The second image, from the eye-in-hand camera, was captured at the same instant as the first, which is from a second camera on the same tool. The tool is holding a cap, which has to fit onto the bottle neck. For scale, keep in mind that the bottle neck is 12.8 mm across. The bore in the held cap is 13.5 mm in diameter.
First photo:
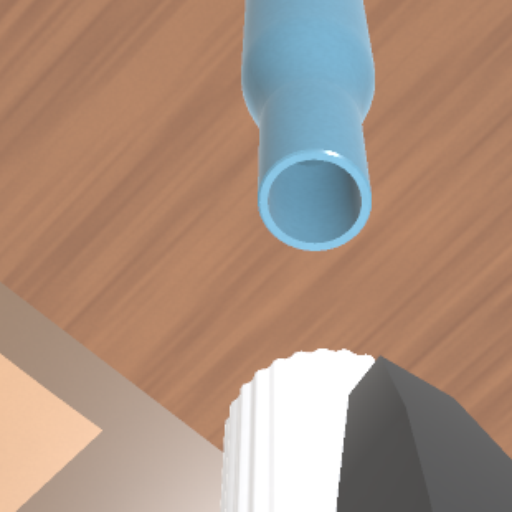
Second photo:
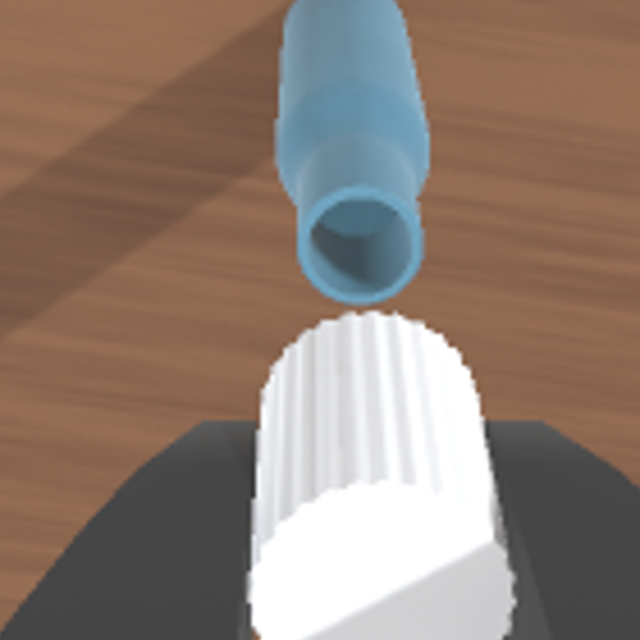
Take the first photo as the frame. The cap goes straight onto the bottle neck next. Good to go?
Yes. It's lined up and straight, so guide it straight on.
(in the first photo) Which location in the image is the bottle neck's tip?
[314, 201]
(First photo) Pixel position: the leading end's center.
[328, 438]
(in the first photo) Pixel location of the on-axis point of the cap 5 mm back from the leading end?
[331, 482]
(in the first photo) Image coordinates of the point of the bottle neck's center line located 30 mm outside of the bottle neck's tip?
[324, 375]
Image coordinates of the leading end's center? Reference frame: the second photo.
[369, 411]
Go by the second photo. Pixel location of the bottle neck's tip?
[360, 247]
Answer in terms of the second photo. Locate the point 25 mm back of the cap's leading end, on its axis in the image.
[380, 571]
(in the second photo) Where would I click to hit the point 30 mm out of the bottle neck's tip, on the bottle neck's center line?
[369, 368]
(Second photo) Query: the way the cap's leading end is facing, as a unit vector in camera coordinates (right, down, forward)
[0.00, -0.33, 0.94]
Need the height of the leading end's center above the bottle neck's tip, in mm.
38.4 mm
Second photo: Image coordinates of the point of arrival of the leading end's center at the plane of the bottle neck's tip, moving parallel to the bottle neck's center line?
[357, 247]
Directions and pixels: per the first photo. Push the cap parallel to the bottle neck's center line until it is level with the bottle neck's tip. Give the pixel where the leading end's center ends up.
[315, 199]
